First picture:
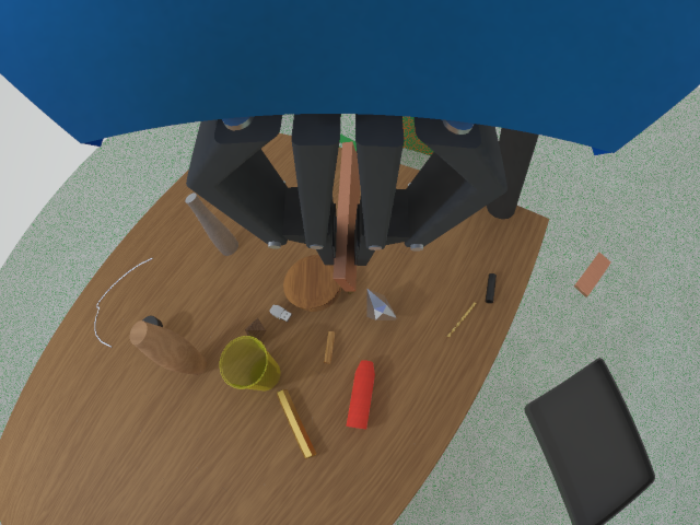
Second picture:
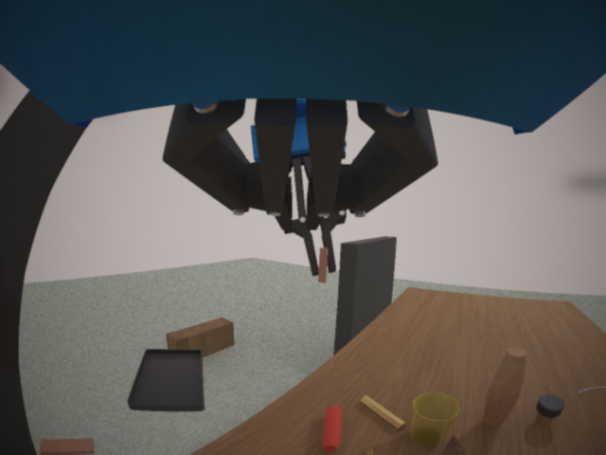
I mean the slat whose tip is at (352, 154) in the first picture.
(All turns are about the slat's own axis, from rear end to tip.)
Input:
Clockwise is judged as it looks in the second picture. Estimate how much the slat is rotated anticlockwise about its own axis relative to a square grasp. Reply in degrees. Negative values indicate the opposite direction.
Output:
-13
